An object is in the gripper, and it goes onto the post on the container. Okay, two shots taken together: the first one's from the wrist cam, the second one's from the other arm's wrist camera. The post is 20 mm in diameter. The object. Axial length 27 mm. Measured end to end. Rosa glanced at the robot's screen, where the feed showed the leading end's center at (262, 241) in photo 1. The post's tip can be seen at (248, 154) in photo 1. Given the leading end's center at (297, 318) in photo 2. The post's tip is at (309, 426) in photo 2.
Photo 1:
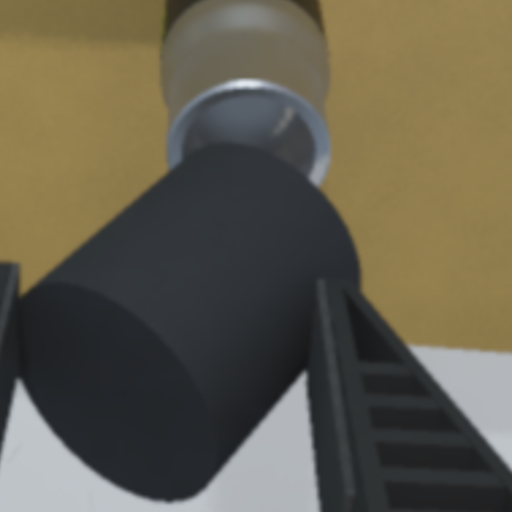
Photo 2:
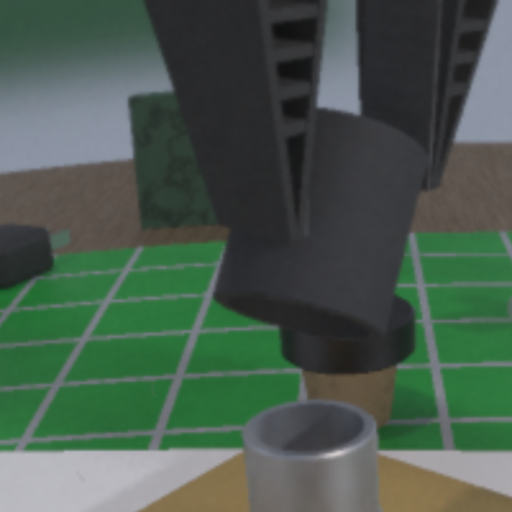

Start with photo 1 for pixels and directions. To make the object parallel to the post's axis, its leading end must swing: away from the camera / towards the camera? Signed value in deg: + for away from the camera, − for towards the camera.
0.9
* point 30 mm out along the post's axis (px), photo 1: (255, 315)
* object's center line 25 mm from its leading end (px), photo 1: (122, 380)
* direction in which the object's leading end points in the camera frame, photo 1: [0.57, -0.42, 0.71]
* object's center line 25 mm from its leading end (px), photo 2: (339, 155)
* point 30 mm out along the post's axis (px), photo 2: (297, 231)
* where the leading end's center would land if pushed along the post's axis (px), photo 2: (304, 429)
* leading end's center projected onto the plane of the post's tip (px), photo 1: (257, 155)

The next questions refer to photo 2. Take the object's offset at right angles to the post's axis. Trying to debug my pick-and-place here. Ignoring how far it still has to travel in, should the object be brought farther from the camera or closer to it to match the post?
Farther
